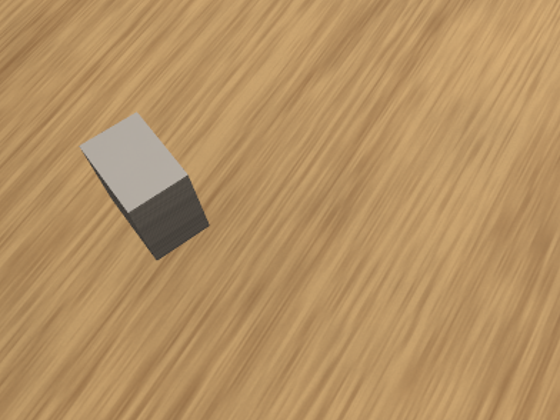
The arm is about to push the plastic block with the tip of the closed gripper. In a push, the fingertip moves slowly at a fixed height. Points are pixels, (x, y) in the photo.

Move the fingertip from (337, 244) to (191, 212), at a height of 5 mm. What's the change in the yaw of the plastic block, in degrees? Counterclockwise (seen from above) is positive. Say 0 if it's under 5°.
0
